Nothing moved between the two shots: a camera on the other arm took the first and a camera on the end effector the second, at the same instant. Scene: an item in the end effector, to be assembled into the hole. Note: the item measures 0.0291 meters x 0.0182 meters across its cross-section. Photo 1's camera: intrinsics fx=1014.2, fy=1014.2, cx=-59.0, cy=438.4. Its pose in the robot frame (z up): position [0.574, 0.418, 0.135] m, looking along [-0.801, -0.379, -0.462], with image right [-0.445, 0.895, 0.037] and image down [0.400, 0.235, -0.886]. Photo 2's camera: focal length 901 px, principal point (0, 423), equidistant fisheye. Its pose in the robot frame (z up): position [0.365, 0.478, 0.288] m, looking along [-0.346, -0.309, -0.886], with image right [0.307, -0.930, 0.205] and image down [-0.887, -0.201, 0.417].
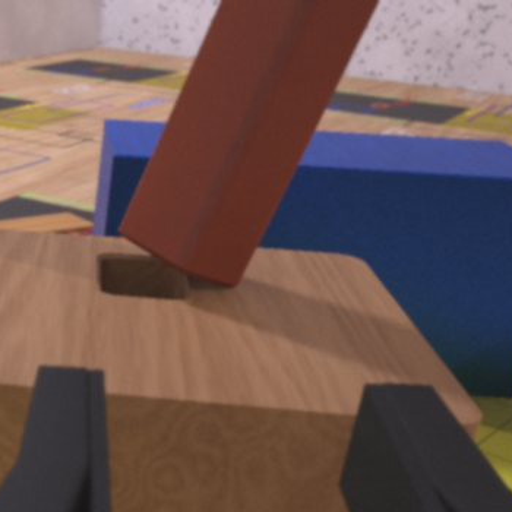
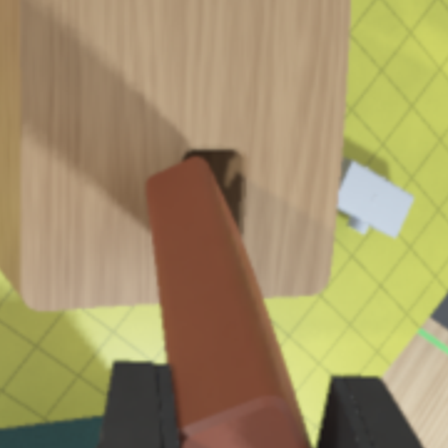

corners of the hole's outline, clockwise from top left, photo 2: (184, 149), (245, 150), (238, 252), (179, 254)

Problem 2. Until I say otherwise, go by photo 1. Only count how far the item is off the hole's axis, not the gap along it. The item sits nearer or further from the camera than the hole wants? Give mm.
Further, 2.6 mm.

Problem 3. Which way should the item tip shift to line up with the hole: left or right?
left

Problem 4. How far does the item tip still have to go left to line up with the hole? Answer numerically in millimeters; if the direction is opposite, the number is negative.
6.8
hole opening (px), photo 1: (141, 274)
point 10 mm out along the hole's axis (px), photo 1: (147, 231)
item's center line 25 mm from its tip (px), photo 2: (202, 245)

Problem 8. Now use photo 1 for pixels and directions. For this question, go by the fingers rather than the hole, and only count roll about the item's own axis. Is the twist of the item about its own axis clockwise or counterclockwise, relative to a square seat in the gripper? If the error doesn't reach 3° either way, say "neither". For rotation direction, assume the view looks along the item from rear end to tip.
counterclockwise
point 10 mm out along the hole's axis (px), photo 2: (228, 209)
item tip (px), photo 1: (174, 261)
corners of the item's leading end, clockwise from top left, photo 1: (117, 234), (168, 251), (235, 290), (180, 273)
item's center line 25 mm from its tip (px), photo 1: (224, 154)

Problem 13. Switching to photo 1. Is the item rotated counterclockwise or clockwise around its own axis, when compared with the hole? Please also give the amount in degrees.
29° counterclockwise

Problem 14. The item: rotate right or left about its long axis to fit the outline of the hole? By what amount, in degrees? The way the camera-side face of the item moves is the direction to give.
29° left
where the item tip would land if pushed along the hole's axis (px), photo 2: (189, 209)
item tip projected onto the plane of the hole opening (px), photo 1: (172, 274)

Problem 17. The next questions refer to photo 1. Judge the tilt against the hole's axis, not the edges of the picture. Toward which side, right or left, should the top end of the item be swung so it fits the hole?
left

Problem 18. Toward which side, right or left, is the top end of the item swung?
right
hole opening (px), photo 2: (212, 201)
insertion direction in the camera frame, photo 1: [-0.04, 0.89, 0.46]
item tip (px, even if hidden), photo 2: (193, 211)
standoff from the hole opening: 3.1 mm
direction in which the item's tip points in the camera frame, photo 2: [0.11, -0.54, 0.83]

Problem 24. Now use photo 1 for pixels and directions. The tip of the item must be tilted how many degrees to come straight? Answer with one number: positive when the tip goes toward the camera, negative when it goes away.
-10°

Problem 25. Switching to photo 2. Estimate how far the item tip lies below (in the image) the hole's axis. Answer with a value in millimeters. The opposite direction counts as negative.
4.8
